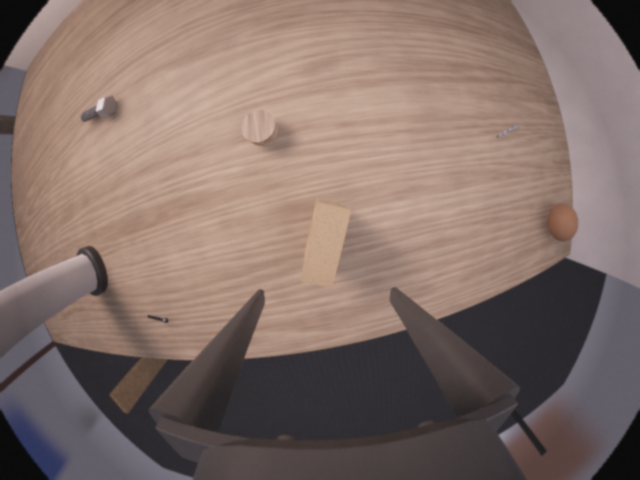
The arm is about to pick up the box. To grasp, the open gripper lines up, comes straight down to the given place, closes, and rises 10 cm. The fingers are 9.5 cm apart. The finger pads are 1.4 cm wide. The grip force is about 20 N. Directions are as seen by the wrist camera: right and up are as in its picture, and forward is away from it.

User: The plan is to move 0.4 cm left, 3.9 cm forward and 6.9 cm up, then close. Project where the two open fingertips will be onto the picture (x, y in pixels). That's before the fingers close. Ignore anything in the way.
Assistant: [270, 210] and [374, 210]

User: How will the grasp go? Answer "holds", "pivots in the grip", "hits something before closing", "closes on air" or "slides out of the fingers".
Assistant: holds
